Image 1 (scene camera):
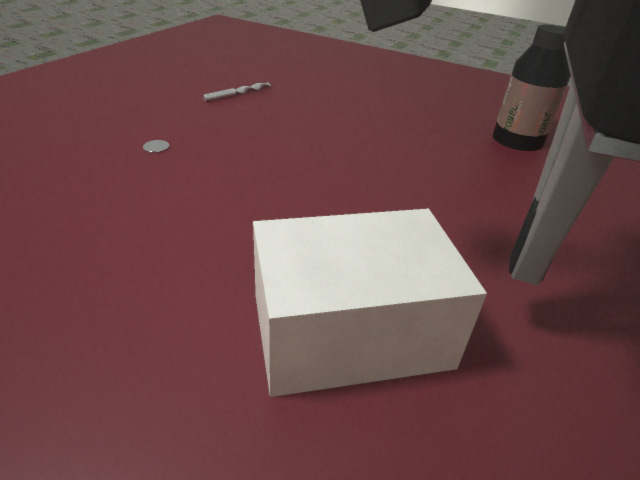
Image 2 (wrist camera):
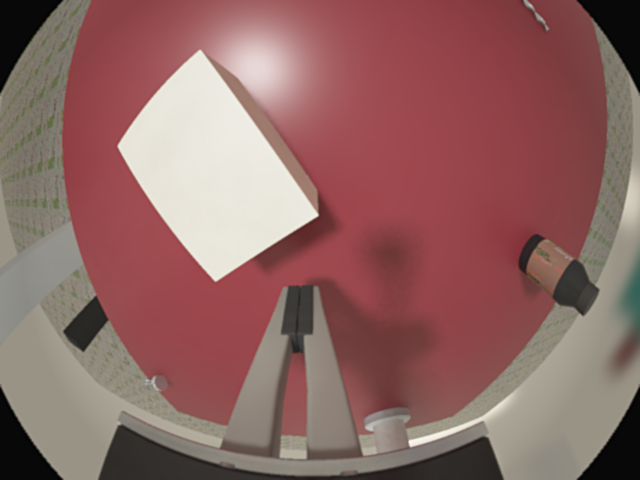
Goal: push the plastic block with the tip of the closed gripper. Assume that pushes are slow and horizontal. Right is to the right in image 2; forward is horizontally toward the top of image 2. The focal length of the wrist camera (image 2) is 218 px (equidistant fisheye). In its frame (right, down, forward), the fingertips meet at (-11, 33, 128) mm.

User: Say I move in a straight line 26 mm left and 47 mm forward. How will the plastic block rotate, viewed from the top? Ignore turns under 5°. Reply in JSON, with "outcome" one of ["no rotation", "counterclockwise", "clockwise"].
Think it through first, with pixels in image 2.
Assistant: The push goes from (301, 295) to (247, 222).
In image 2, it goes mostly up.
The center of mass is at (220, 165). Projected to the push's height, it's at (211, 167).
The push's line passes through the center of mass.
Pushing up, through the center of mass, slides it with almost no turn.
Answer: {"outcome": "no rotation"}

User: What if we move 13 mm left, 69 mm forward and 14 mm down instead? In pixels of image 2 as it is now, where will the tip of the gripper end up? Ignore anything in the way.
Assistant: (273, 173)

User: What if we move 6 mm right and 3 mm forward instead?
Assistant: (311, 291)

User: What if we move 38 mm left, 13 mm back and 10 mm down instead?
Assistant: (248, 299)

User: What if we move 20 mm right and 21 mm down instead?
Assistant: (332, 275)
